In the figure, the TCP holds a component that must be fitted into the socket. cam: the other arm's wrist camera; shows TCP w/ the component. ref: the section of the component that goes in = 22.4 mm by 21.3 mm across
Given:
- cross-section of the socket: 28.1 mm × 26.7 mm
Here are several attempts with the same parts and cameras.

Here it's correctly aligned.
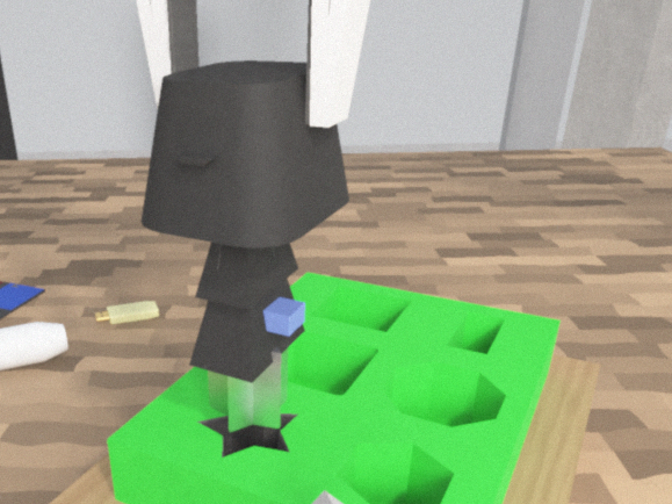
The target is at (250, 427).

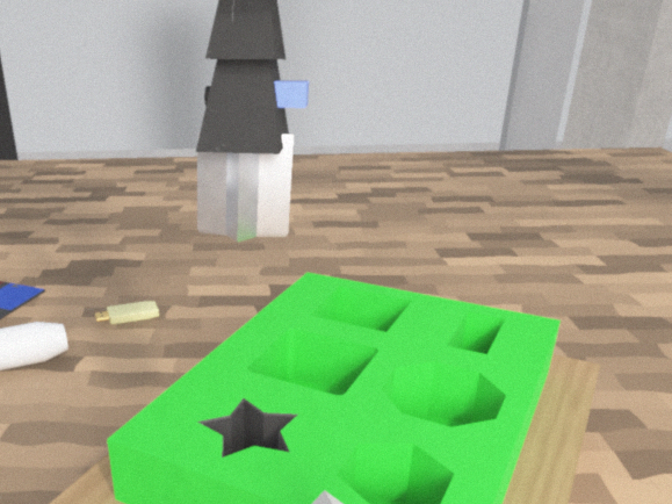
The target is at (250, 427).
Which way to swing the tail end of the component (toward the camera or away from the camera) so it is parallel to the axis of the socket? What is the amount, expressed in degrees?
toward, 6°
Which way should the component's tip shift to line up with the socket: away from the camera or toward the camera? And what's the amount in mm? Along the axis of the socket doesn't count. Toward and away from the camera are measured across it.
toward, 3.4 mm
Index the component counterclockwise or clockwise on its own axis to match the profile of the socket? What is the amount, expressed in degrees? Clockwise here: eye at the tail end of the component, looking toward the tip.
clockwise, 21°
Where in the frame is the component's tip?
(244, 231)
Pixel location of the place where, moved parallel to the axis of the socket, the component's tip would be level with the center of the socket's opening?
(246, 420)

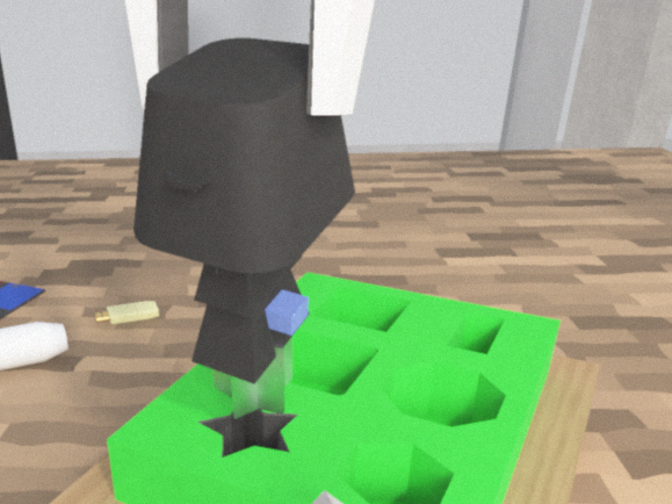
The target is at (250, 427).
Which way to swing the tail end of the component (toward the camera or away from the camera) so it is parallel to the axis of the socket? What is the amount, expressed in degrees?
away, 12°
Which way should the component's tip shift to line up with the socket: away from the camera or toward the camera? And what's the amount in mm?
toward, 2.4 mm
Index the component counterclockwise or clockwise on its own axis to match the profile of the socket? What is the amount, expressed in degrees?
counterclockwise, 1°
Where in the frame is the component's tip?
(255, 393)
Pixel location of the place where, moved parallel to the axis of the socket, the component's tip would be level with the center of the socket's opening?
(255, 422)

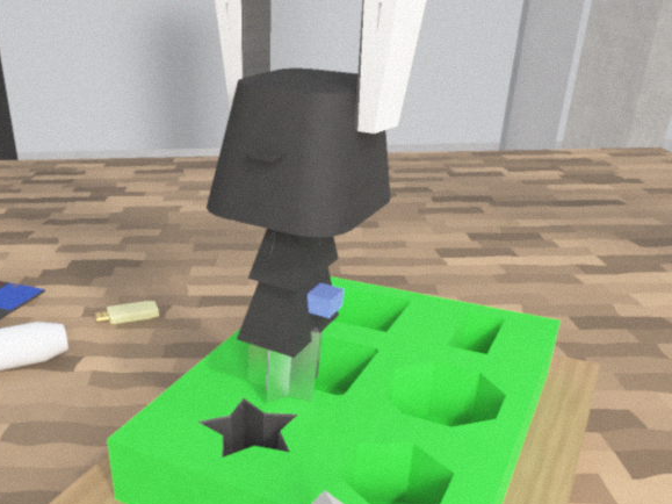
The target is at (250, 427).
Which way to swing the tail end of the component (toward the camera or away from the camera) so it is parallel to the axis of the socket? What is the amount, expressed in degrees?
away, 1°
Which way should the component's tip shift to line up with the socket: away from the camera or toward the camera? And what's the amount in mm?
toward, 21.5 mm
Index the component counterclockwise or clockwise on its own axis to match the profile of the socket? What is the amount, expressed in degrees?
counterclockwise, 1°
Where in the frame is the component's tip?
(284, 385)
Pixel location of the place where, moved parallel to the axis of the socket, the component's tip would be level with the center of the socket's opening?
(284, 387)

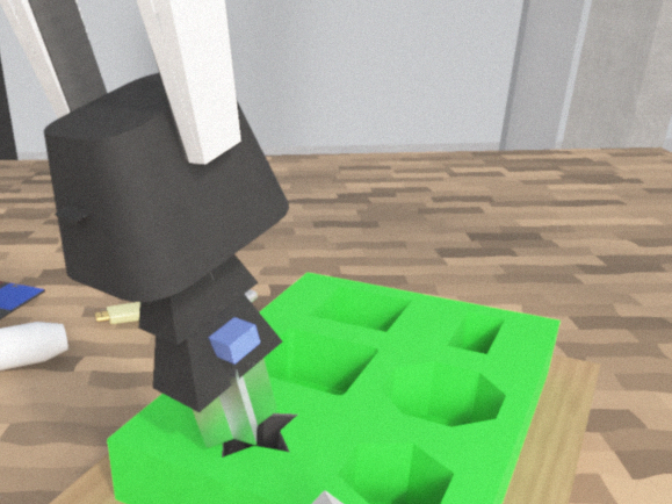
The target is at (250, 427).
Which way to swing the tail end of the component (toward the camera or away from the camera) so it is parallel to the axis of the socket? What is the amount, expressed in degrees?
away, 7°
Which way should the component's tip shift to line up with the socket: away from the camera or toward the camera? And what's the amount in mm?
away, 4.8 mm
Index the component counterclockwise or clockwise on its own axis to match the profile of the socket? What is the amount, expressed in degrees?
counterclockwise, 16°
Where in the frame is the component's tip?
(236, 422)
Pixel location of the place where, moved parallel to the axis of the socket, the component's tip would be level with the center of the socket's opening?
(237, 437)

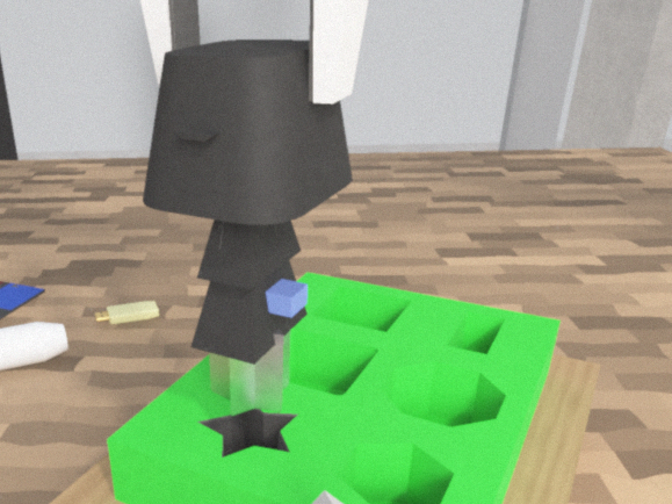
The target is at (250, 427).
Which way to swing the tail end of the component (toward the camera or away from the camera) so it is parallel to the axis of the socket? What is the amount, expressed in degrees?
0°
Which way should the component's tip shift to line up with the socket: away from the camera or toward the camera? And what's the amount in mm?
toward, 1.1 mm
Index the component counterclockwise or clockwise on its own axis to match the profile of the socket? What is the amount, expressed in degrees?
0°
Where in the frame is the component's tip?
(251, 395)
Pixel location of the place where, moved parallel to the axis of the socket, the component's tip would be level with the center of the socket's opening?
(252, 425)
